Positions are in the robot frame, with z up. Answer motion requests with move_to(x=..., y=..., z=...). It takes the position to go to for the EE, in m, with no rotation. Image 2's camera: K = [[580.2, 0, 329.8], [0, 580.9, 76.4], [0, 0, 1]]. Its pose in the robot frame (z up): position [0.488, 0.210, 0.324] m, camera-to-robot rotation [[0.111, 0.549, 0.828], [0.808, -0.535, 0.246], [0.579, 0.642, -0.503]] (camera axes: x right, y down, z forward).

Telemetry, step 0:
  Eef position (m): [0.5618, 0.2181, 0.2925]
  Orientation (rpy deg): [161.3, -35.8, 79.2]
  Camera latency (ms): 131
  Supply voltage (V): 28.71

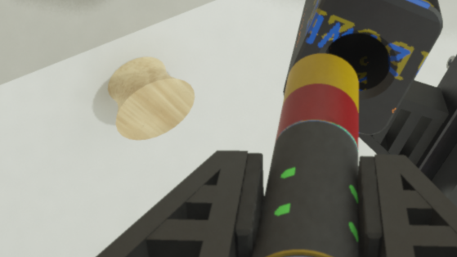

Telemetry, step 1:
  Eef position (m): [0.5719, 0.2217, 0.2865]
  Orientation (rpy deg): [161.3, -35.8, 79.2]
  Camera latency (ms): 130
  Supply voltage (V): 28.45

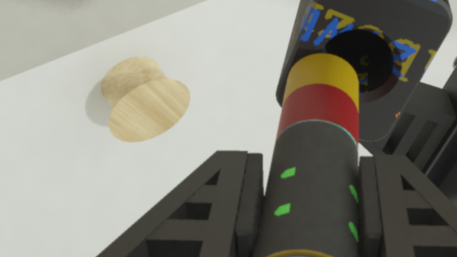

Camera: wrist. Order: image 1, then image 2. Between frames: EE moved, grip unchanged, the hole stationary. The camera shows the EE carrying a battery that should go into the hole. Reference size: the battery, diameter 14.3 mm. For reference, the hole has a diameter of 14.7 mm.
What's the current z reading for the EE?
0.2865
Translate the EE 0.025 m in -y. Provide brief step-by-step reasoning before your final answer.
Now at [0.5719, 0.2217, 0.2865]
Move by [0.0000, -0.0250, 0.0000]
x: 0.5719 + 0.0000 = 0.5719
y: 0.2217 - 0.0250 = 0.1967
z: 0.2865 + 0.0000 = 0.2865
Final answer: move_to(x=0.5719, y=0.1967, z=0.2865)
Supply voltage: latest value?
28.45 V
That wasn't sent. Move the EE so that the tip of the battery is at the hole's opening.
move_to(x=0.5689, y=0.2284, z=0.2893)
